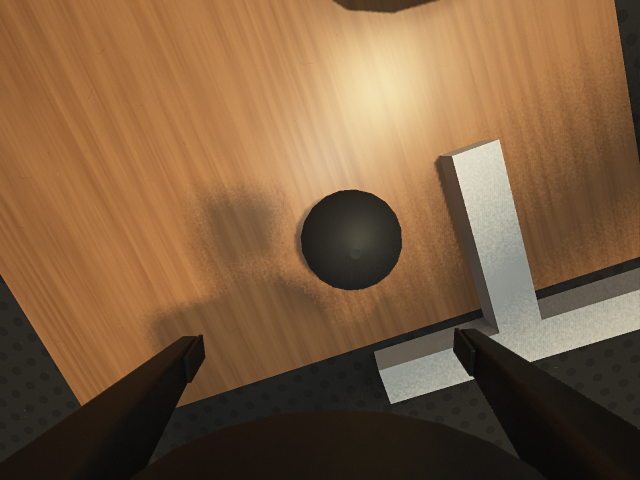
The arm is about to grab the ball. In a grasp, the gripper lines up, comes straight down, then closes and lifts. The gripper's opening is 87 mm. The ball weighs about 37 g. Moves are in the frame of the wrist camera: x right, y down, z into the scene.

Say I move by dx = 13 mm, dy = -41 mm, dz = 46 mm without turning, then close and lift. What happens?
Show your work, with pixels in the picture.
Open fingertips: [262, 232] and [445, 226]
Their height above the table: 28 mm
Way in: clear.
The fingers overlap it by 21 mm from their tips.
Width at the pads: 47 mm
Once gripped, the pads press on it about 10° from head-on.
Weight: about 37 g
Center of mass: [351, 239], 6 mm horizontally from the middle of where it's gripped
The pads can hold that.
Answer: It's held firmly, and lifts cleanly.

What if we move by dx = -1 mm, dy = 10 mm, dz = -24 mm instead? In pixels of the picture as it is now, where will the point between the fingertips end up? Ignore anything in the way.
[326, 402]

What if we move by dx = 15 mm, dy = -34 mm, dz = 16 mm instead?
[365, 245]

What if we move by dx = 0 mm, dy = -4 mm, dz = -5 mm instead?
[328, 334]

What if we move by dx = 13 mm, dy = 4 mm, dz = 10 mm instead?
[361, 346]

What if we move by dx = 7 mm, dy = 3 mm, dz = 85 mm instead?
[336, 306]

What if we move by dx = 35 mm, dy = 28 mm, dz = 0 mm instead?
[427, 421]

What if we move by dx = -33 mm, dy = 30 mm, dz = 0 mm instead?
[234, 427]

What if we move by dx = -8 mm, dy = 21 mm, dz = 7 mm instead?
[306, 394]
